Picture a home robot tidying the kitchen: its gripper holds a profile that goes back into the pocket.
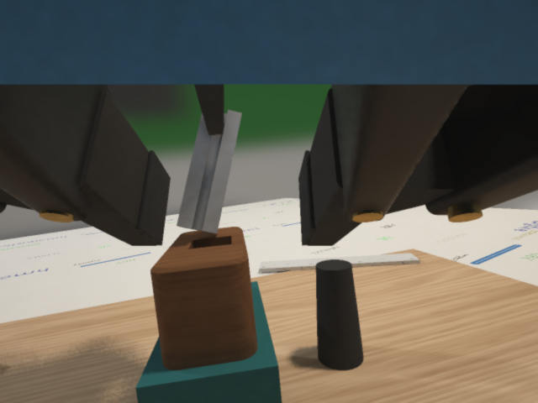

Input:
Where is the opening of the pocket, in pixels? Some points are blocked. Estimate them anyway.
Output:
(211, 242)

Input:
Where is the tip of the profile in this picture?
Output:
(198, 230)

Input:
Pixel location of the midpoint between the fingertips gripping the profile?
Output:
(216, 137)

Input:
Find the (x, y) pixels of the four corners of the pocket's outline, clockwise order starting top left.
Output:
(193, 240), (231, 235), (231, 244), (187, 249)

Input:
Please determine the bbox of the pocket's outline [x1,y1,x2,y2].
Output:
[187, 235, 231, 249]

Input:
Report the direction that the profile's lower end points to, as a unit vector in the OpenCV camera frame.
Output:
[-0.18, 0.97, -0.14]

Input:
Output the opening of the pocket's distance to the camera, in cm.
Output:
15.6 cm

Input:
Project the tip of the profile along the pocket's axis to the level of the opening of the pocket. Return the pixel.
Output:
(199, 240)

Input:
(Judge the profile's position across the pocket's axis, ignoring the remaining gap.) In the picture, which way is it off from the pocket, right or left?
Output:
left

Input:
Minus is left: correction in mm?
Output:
5.9 mm

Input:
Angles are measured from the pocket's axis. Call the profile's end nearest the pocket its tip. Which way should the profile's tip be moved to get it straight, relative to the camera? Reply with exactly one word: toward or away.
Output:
away

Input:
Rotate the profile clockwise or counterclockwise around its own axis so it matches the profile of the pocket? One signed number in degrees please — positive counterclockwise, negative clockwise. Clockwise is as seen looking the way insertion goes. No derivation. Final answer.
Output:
-2.1

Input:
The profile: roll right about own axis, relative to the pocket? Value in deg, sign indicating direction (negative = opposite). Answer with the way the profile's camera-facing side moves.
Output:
2.1

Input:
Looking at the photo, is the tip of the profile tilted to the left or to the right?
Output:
To the left.

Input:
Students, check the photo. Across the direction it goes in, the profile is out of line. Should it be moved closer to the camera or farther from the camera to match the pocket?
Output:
Closer

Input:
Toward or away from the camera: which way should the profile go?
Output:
Toward the camera

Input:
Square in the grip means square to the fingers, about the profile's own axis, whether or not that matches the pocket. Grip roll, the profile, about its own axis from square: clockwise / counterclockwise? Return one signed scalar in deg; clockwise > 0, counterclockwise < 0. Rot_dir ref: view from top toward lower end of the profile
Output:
1.8
